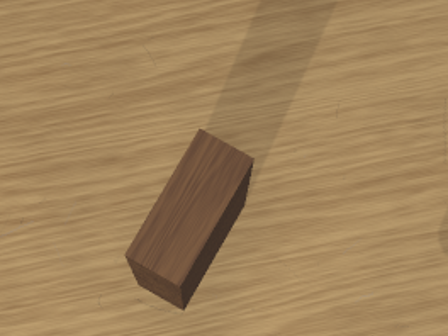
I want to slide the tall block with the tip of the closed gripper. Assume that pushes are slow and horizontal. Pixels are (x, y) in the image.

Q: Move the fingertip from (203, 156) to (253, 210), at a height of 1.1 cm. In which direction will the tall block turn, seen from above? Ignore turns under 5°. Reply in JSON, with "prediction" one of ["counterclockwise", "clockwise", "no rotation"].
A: {"prediction": "clockwise"}
